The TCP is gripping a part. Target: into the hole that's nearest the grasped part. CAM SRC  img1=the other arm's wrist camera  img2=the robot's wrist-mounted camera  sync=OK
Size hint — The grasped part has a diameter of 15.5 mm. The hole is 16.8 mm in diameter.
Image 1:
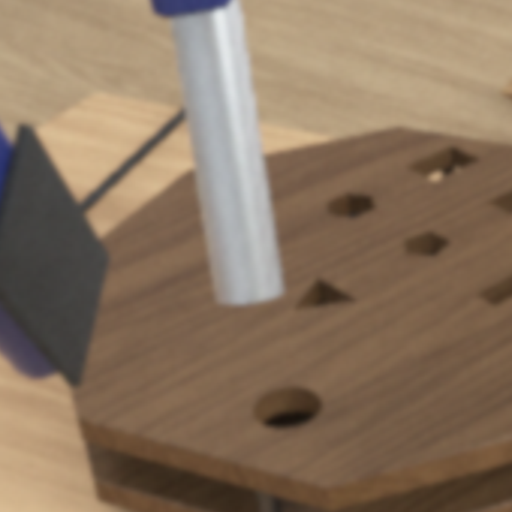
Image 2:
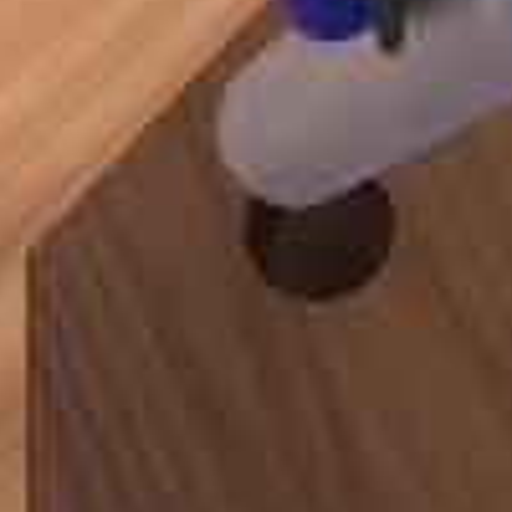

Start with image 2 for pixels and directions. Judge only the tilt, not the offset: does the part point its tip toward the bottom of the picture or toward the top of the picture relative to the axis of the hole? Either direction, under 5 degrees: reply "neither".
neither
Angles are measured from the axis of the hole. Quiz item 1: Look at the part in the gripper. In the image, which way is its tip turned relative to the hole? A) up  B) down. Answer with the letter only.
A
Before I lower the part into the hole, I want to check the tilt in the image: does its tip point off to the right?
No
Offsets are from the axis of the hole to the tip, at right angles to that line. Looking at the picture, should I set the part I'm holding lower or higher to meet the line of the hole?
lower
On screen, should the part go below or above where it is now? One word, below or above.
below
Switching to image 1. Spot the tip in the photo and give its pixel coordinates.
(250, 295)
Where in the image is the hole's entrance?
(287, 407)
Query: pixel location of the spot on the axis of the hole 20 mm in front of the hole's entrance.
(276, 338)
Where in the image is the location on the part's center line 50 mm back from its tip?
(215, 75)
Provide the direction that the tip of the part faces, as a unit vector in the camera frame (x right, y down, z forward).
[0.12, 0.96, 0.25]
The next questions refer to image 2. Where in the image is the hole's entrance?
(318, 225)
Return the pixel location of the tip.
(295, 128)
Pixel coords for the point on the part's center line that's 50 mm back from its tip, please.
(440, 27)
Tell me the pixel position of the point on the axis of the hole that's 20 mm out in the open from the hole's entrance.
(301, 194)
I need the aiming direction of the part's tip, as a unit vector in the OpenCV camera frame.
[-0.31, 0.25, 0.92]
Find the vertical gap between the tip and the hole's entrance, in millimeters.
32.7 mm
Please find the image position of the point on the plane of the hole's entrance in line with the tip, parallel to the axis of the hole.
(324, 186)
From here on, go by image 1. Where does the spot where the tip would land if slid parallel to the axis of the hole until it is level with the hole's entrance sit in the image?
(268, 410)
